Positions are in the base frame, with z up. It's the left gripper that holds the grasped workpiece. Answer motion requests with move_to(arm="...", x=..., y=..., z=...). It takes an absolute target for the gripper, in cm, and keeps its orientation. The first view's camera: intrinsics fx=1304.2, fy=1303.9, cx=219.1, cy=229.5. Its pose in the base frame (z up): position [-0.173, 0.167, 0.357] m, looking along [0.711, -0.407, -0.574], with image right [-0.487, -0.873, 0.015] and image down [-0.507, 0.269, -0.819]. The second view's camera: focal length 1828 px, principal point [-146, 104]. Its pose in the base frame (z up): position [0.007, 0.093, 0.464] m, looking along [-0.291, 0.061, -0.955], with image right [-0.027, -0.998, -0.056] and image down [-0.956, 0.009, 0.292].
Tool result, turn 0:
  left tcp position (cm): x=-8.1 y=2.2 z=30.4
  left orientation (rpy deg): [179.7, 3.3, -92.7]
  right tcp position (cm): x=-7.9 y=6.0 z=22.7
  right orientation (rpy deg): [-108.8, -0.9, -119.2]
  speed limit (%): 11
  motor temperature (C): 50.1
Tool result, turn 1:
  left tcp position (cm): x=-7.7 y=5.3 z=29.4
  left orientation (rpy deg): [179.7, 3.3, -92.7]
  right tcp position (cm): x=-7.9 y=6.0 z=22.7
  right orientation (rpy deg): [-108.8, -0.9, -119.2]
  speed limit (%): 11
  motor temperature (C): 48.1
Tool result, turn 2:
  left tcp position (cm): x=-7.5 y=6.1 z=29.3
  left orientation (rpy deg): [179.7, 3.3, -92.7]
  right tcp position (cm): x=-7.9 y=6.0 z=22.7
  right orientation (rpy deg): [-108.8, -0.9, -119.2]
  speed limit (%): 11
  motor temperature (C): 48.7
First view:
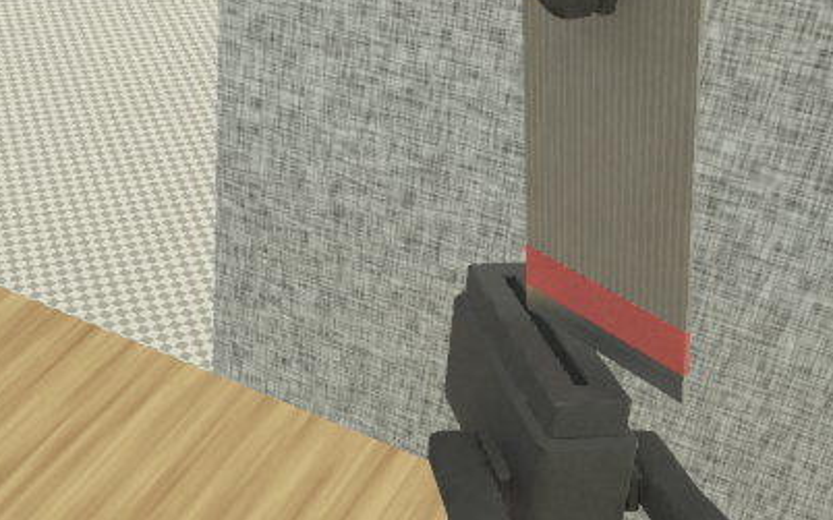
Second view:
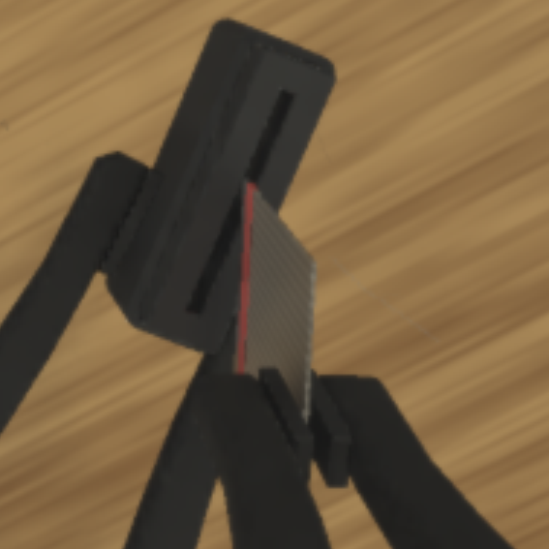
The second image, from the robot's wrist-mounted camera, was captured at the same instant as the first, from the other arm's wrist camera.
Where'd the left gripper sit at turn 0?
x=-8.1 y=2.2 z=30.4
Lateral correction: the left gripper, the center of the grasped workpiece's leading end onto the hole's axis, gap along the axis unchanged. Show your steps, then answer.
Now at x=-7.5 y=6.1 z=29.3
Move by x=1.1 y=0.0 z=-0.2
x: -7.5 + 1.1 = -6.4
y: 6.1 + 0.0 = 6.1
z: 29.3 - 0.2 = 29.1
So: move_to(arm="left", x=-6.4, y=6.1, z=29.1)
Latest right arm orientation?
[-108.8, -0.9, -119.2]
